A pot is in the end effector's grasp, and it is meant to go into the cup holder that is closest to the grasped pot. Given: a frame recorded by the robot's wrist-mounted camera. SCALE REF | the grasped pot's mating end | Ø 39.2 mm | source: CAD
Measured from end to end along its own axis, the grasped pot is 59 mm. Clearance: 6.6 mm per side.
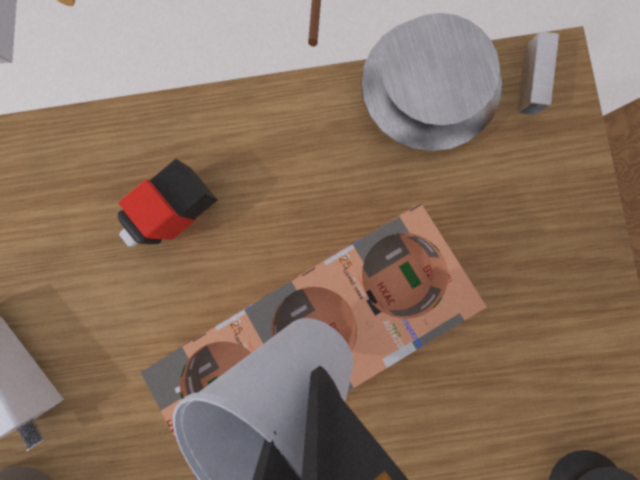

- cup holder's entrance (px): (314, 330)
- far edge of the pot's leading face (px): (318, 380)
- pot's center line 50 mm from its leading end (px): (254, 448)
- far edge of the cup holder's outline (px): (307, 373)
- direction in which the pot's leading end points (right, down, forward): [0.42, -0.30, 0.86]
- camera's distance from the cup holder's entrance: 16.7 cm
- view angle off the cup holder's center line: 16°
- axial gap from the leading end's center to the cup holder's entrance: 2.37 cm
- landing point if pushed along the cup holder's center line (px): (318, 336)
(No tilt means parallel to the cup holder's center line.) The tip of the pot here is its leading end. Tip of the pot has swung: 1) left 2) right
2
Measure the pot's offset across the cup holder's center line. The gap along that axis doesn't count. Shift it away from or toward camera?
Toward
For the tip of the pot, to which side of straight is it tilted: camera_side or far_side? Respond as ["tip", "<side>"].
["tip", "camera_side"]
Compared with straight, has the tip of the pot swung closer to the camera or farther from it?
closer
